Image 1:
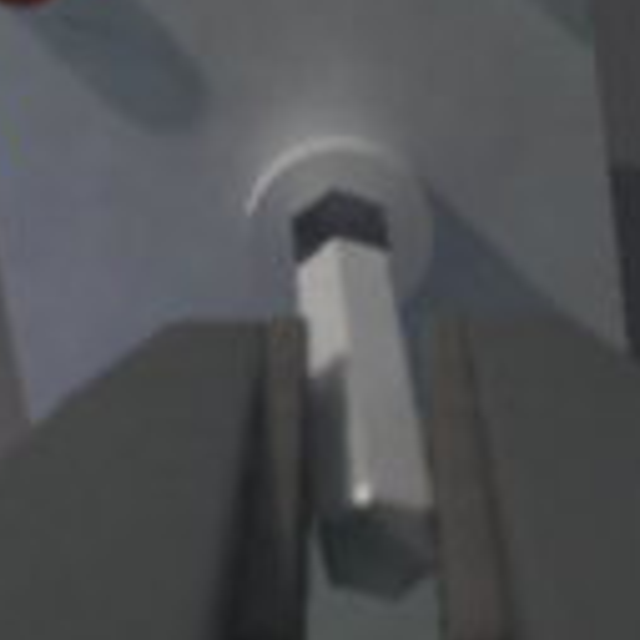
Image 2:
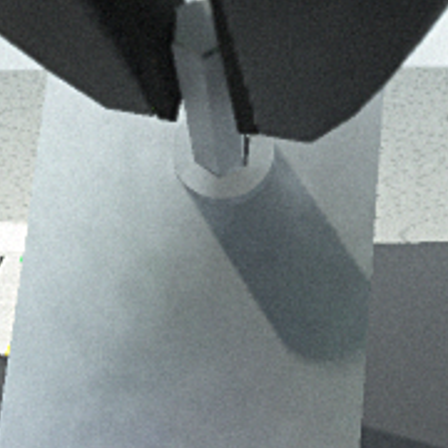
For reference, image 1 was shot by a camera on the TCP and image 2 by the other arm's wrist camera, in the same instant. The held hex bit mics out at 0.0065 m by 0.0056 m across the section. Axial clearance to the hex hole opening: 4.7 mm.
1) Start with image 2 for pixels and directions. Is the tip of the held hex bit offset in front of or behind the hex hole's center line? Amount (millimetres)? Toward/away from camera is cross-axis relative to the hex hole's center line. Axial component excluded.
in front, 1.4 mm
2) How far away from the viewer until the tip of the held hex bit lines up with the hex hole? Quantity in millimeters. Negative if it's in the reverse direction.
1.4
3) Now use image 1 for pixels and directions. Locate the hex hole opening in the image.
(340, 238)
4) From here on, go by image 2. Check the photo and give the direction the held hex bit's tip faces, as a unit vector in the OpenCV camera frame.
[0.19, 0.27, 0.94]
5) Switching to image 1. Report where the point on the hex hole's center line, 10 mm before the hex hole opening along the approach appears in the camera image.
(343, 289)
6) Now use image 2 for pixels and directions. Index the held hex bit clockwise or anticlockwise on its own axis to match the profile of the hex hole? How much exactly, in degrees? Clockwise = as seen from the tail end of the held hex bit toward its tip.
clockwise, 4°
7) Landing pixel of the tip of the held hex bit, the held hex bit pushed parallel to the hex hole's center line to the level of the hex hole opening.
(221, 160)
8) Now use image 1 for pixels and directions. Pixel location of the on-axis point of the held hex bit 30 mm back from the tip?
(372, 480)
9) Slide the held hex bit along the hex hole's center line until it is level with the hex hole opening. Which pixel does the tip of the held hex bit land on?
(344, 258)
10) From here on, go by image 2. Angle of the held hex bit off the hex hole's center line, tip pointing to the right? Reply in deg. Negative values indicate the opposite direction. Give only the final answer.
-1
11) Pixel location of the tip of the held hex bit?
(219, 149)
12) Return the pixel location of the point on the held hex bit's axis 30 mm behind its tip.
(207, 55)
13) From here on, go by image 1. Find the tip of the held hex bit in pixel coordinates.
(345, 281)
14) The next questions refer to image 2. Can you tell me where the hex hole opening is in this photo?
(222, 149)
